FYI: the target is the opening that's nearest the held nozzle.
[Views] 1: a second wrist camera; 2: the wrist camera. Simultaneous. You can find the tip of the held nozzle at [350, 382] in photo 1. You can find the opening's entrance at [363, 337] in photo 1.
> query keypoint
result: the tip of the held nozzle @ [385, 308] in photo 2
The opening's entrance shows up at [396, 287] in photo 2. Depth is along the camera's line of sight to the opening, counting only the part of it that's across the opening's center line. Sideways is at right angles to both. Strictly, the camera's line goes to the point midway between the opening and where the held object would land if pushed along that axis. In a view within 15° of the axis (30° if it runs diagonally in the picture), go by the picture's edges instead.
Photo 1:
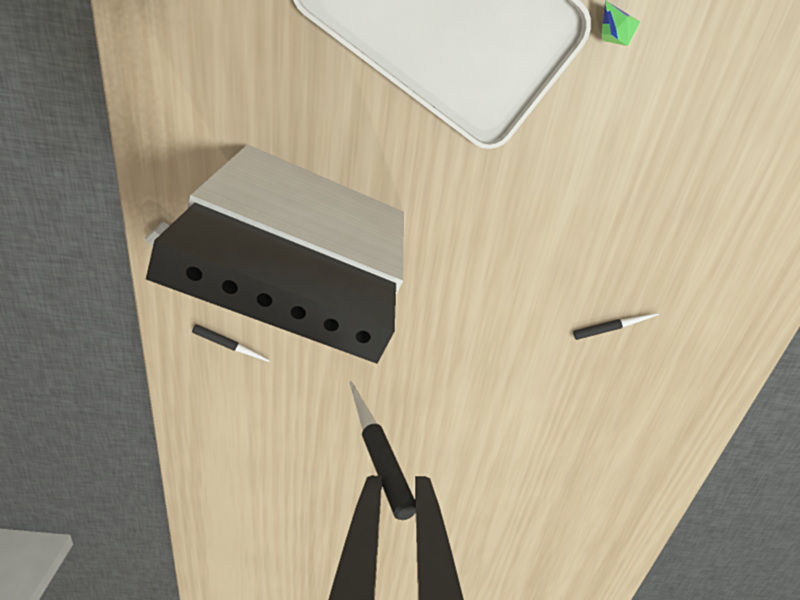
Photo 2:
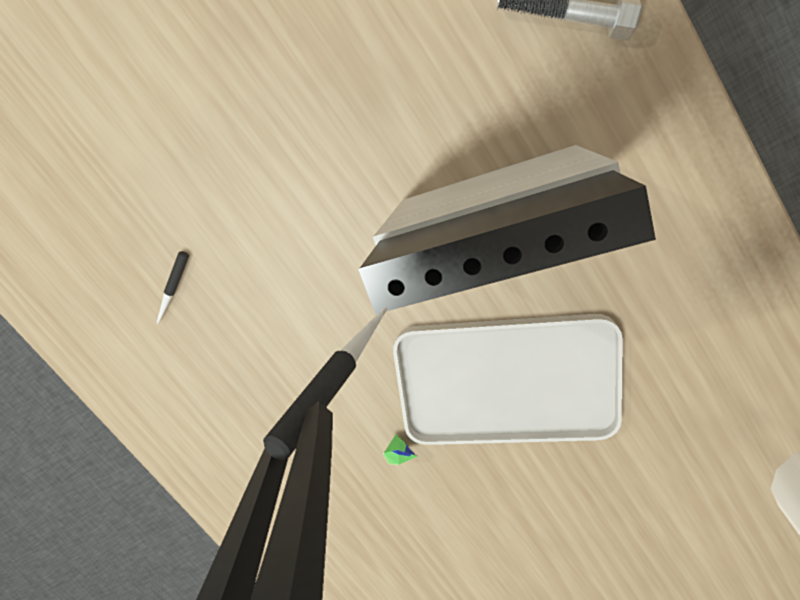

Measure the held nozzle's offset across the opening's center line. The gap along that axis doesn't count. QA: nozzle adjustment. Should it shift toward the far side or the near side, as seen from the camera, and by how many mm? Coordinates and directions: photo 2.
Far side, 3.3 mm
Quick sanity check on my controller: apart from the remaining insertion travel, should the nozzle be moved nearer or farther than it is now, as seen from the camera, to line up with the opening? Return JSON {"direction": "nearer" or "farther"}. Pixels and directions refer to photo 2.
{"direction": "farther"}
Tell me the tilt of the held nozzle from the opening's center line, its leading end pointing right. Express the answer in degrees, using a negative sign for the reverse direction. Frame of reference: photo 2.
9
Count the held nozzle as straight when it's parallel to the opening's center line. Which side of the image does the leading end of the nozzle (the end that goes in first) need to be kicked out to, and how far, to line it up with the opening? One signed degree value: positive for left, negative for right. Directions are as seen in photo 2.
9°
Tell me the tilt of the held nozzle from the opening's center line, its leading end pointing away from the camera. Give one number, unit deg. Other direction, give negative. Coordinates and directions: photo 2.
-18
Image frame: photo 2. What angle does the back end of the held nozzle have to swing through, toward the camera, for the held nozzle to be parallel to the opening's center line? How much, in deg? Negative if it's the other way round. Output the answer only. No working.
18
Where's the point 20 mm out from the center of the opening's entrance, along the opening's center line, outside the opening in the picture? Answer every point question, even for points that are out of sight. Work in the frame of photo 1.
[359, 362]
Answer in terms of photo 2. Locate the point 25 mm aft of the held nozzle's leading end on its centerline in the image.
[352, 351]
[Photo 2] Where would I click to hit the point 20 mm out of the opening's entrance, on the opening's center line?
[388, 305]
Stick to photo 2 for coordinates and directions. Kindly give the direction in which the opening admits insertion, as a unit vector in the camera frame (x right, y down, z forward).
[0.14, -0.35, 0.93]
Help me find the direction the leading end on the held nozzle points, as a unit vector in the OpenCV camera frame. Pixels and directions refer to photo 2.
[0.40, -0.52, 0.75]
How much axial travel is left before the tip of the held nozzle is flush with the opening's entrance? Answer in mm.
31.2 mm
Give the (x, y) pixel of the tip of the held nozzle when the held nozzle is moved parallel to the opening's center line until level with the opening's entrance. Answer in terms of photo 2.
[398, 280]
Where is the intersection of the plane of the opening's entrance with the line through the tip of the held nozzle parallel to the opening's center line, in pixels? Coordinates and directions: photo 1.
[357, 339]
